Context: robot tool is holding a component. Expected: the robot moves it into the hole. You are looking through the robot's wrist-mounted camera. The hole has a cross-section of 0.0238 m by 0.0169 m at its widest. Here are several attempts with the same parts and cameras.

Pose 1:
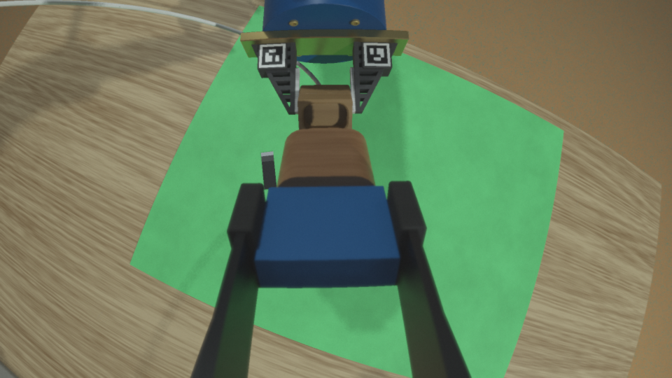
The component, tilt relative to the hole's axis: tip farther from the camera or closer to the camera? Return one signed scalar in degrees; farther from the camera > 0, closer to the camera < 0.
0

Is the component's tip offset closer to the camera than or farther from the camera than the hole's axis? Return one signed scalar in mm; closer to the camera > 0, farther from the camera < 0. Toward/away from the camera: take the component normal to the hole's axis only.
0.0

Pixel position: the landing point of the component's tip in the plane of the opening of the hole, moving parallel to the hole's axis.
[325, 118]

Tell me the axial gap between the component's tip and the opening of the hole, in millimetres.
26.8 mm

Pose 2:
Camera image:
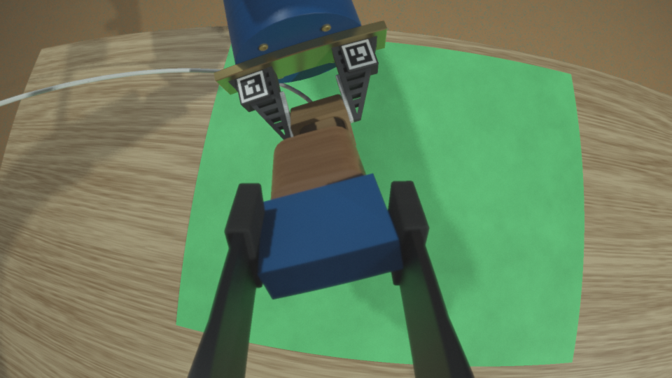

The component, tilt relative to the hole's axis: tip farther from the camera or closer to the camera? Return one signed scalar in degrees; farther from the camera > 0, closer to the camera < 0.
0

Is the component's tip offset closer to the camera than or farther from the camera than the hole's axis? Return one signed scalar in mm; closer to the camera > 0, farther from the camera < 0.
1.4

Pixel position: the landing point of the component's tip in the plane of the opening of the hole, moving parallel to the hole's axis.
[312, 135]

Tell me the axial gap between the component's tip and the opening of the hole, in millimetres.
10.5 mm

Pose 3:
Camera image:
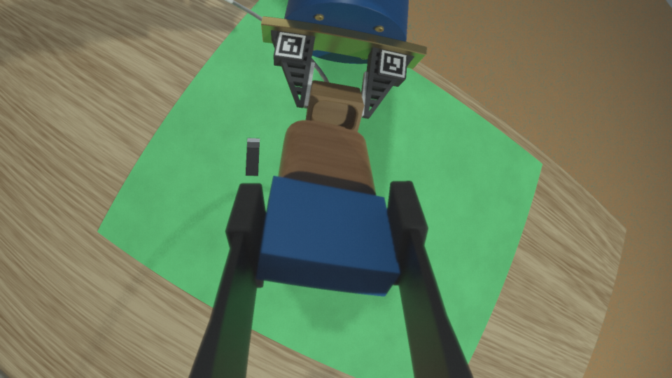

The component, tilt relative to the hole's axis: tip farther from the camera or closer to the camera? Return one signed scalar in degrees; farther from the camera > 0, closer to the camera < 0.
-2

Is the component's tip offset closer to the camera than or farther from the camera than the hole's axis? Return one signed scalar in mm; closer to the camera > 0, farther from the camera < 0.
2.9

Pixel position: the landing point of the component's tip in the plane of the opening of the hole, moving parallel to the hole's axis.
[324, 112]

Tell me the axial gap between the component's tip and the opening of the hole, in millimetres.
26.9 mm

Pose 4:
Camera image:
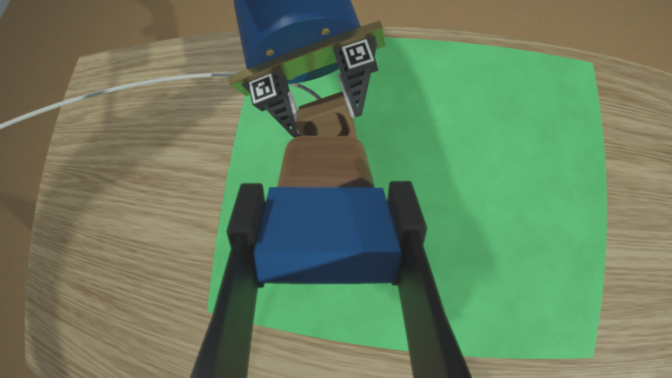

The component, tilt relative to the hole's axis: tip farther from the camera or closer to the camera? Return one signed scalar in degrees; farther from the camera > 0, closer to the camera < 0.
3

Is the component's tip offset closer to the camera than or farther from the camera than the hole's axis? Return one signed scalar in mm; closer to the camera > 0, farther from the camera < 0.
2.3

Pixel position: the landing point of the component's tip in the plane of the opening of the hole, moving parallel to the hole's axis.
[325, 127]

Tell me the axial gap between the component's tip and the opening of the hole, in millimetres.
26.8 mm

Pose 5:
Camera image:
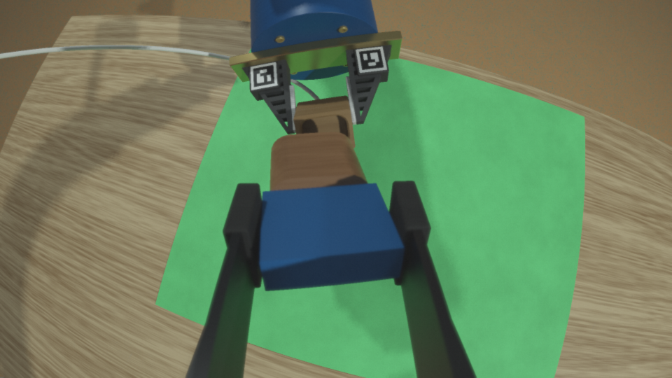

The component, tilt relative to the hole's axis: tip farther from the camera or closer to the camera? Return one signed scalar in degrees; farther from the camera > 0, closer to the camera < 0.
-1

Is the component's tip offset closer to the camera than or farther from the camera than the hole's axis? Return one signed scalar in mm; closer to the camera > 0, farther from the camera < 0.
-1.5

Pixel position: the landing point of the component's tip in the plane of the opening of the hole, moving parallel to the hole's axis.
[311, 134]

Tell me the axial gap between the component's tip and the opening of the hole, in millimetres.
14.6 mm

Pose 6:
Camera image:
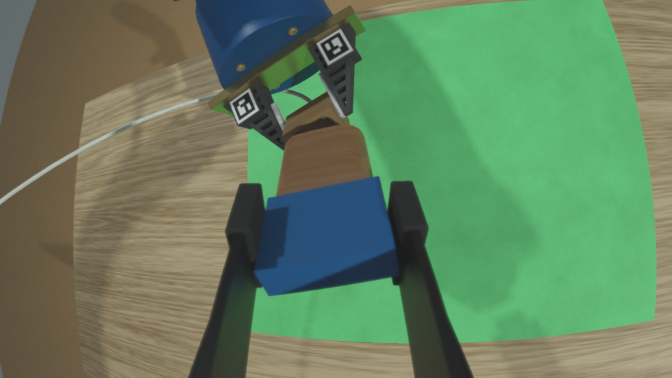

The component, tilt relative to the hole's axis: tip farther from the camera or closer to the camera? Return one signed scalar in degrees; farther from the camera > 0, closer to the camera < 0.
0

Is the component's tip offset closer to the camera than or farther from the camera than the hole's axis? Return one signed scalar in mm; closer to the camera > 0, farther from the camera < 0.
3.1

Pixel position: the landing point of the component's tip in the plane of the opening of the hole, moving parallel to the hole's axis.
[325, 133]

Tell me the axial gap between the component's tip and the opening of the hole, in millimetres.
8.7 mm

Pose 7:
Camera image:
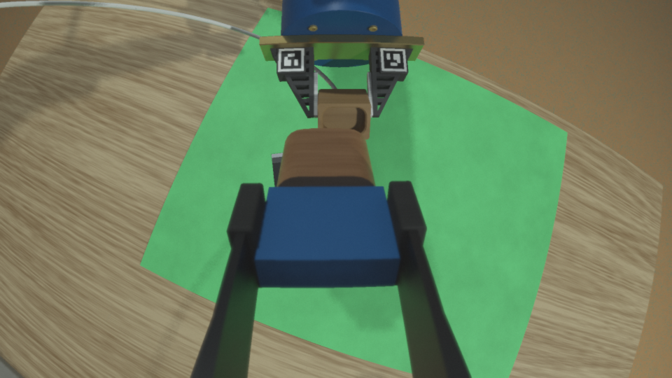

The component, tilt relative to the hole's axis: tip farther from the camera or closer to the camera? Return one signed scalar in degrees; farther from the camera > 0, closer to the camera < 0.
0

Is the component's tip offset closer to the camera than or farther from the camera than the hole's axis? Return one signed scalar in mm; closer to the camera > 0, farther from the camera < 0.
4.5

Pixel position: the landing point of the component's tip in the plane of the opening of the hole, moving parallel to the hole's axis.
[325, 116]

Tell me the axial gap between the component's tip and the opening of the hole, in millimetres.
29.9 mm

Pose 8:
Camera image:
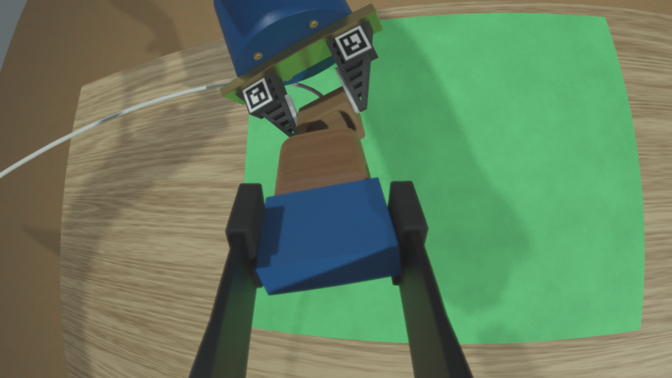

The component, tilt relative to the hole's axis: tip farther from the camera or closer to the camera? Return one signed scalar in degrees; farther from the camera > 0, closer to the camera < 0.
1

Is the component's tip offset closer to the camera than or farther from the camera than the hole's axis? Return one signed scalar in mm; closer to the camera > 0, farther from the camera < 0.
-0.5

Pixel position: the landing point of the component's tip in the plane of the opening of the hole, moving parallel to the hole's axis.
[320, 133]

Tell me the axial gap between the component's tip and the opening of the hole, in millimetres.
11.7 mm
